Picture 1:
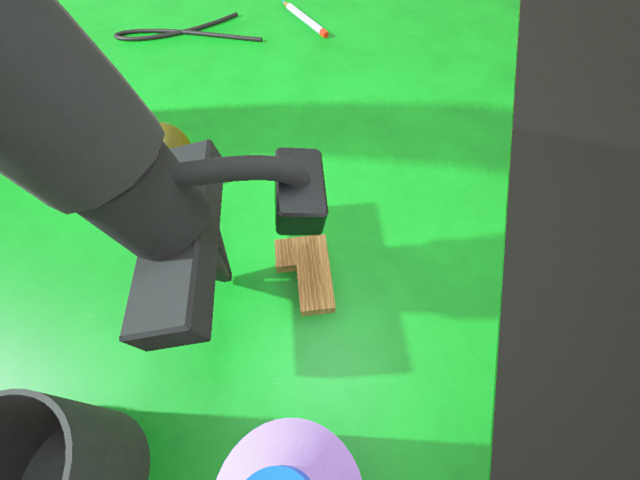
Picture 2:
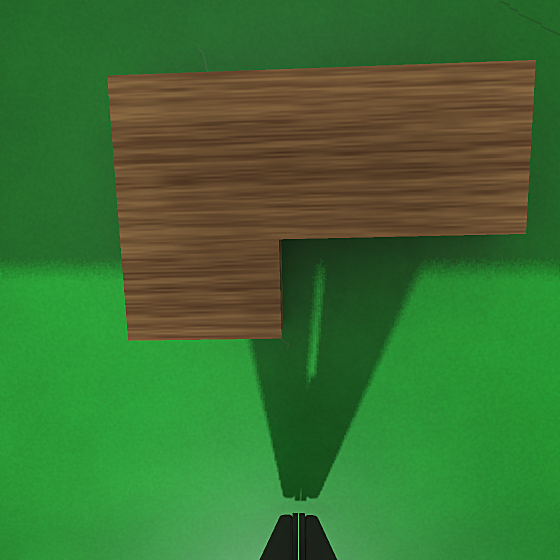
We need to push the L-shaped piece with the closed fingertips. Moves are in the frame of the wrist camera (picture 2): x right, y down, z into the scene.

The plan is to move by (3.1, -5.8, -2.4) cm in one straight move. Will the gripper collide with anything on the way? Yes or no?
No

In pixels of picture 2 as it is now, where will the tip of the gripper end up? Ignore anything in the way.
(495, 241)
